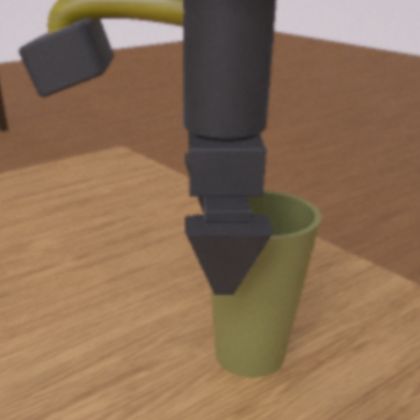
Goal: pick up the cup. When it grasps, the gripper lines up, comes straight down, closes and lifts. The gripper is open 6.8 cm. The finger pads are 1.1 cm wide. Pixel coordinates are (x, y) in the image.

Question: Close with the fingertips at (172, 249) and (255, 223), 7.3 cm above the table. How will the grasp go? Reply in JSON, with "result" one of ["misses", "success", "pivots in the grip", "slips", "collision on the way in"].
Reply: {"result": "slips"}
